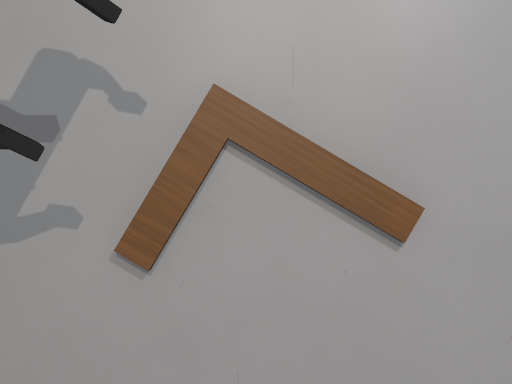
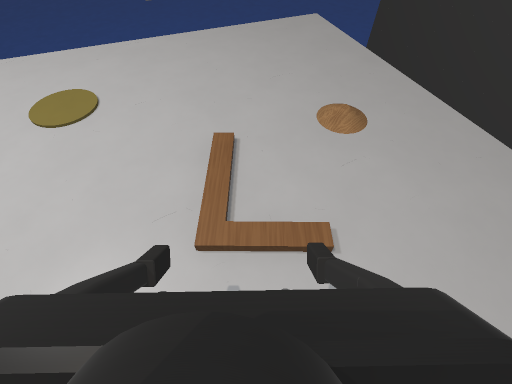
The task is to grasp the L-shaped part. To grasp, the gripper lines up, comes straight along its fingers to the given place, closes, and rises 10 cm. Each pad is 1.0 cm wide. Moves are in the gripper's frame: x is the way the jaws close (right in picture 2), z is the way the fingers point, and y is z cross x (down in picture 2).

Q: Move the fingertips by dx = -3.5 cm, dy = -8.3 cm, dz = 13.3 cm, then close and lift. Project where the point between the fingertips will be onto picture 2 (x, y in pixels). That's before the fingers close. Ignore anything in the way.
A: (209, 129)

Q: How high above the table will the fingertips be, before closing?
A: 6.3 cm

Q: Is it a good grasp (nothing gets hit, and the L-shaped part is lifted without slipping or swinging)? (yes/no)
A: no
